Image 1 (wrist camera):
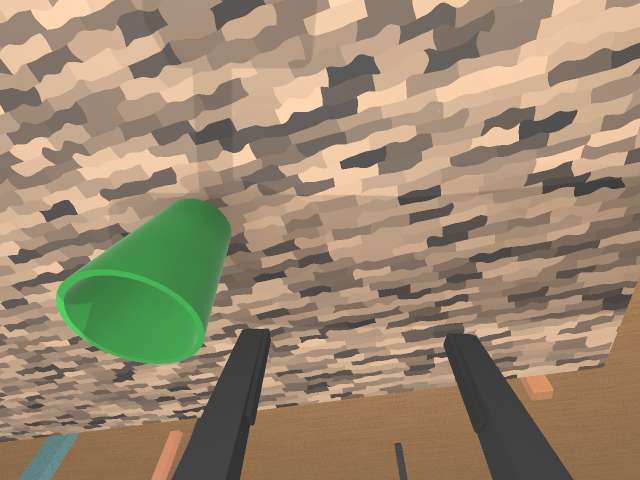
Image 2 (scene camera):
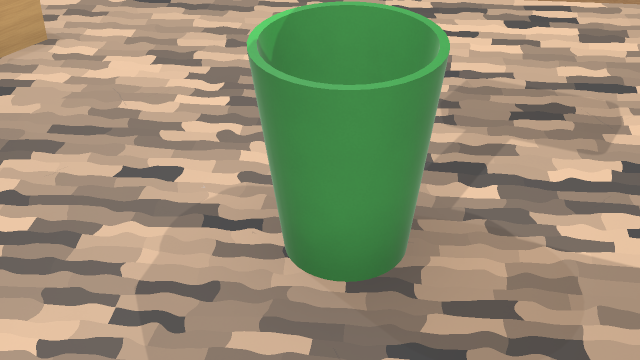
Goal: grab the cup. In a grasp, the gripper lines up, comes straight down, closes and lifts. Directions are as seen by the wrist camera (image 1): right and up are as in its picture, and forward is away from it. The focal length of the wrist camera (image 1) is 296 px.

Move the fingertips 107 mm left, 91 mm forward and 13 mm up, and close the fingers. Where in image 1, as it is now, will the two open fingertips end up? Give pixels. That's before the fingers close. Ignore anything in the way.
(125, 267) and (212, 269)

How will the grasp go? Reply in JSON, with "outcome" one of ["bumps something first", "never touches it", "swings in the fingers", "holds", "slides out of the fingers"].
{"outcome": "bumps something first"}
